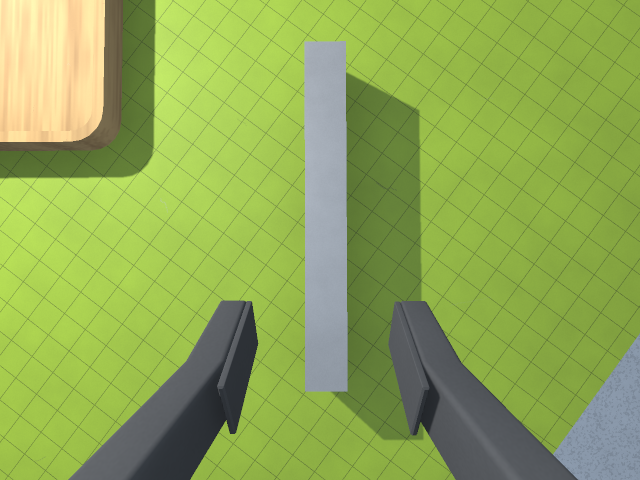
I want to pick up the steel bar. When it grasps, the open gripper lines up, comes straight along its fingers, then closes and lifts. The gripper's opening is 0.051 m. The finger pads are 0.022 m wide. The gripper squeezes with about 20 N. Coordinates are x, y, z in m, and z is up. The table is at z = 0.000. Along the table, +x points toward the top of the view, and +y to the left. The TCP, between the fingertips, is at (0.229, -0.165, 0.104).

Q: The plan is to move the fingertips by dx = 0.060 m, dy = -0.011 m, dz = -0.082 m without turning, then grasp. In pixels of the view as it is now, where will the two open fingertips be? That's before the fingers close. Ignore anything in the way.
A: (301, 200) and (378, 200)

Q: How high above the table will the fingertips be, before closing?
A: 0.022 m

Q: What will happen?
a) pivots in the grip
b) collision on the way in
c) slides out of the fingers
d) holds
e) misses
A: d
